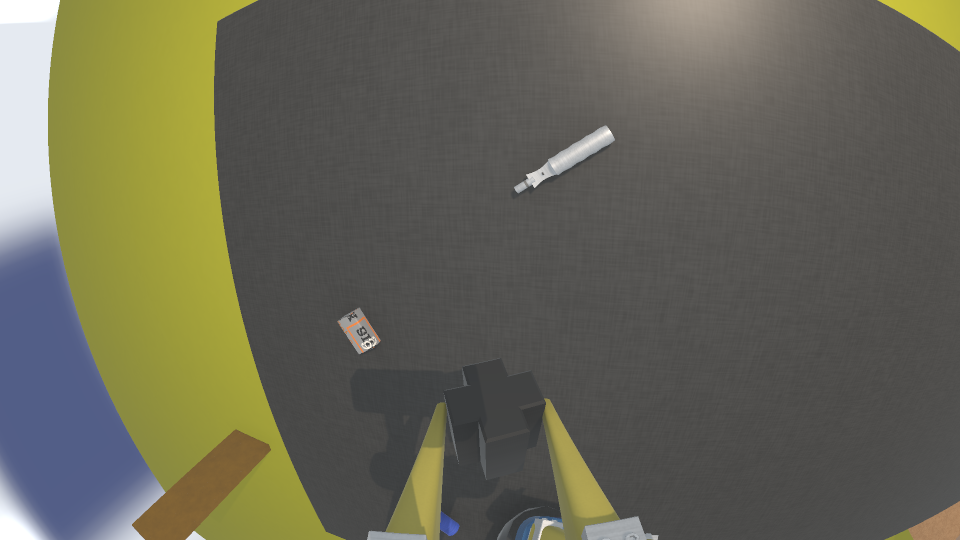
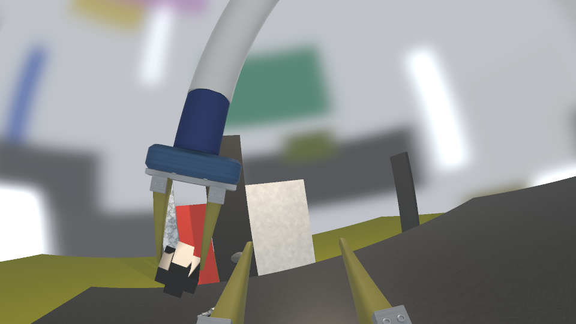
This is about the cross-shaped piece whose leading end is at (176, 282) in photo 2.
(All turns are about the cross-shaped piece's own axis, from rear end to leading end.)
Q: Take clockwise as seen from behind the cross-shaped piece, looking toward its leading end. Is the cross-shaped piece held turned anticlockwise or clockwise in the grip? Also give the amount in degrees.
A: 13 degrees anticlockwise
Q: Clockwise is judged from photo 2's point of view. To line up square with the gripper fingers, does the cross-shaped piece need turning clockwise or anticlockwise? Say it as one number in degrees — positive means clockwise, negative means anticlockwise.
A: -13
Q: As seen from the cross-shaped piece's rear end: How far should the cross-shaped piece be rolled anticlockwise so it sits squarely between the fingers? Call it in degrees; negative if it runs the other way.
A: -13
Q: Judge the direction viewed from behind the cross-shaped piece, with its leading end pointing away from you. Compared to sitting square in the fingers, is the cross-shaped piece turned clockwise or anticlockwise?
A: anticlockwise
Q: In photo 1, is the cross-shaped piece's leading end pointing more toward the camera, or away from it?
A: away
